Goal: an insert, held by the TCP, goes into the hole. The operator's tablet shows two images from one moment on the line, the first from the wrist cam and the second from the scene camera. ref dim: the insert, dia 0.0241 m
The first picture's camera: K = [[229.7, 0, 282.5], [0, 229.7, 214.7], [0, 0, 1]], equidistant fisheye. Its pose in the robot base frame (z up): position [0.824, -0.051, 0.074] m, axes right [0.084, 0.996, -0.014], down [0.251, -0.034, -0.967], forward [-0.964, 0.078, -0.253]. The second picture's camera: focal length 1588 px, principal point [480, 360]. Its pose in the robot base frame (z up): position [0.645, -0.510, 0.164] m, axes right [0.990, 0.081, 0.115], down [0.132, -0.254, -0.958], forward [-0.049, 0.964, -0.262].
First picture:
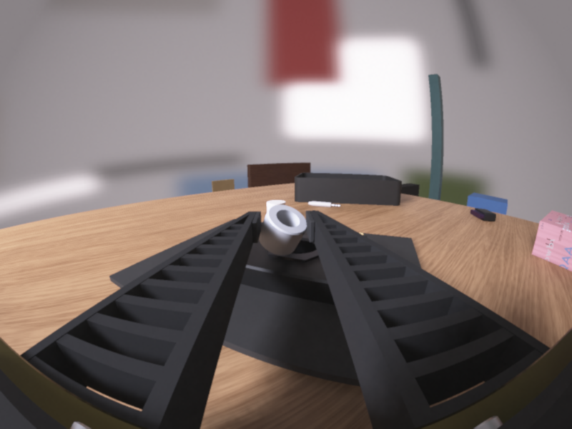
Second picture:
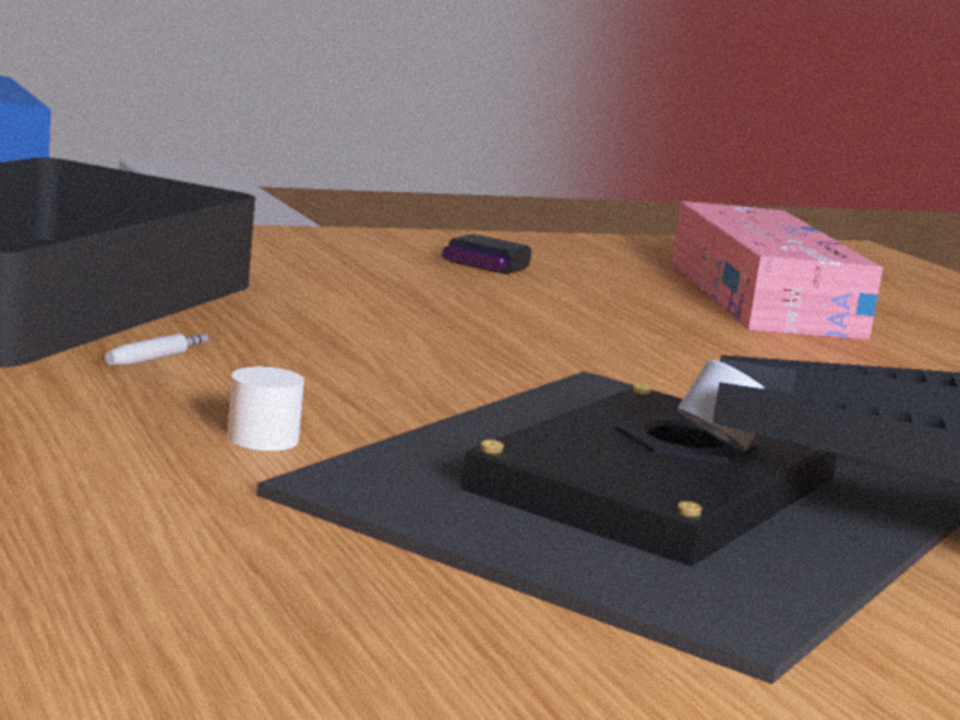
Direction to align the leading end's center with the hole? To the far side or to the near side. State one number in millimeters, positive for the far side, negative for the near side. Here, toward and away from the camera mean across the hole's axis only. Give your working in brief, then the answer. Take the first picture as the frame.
The first picture: leading end at [277, 239], hole at [298, 244]
The second picture: leading end at [711, 429], hole at [687, 433]
Let g be the gap along the axis, d the offset away from the first picture's camera, and s the offset to the right in the first picture
s ≈ -12.8 mm
In the first picture it looks 3.1 mm out along the axis: 0.93 g + 0.38 d + 0.02 s = 3.1
In the second picture it looks 7.0 mm across the axis (right is positive): -1.0 d + 0.01 s = 7.0
Solving: g = 6.5 mm, d = -7.1 mm
So: 7.1

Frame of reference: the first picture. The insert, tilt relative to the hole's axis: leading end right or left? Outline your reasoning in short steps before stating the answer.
Leading end at [277, 239]
10 mm back along its center line: [283, 228]
If it were straight, that would be at [277, 223]
The difference has a component of 6.3 px right
At about 1.72 px/mm, that's 6.3 / 1.72 = 3.7 mm
Its back end leans asin(3.7 / 10) = 22° that way, so its leading end points left
So: Left

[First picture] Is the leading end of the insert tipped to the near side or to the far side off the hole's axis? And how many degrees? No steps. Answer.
Far side, 24°
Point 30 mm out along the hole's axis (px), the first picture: [298, 198]
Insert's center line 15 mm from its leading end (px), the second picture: [737, 387]
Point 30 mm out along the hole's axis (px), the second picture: [701, 341]
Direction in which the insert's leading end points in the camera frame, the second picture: [-0.54, 0.84, -0.07]
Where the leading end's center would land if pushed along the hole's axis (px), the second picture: [707, 449]
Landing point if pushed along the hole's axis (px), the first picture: [277, 249]
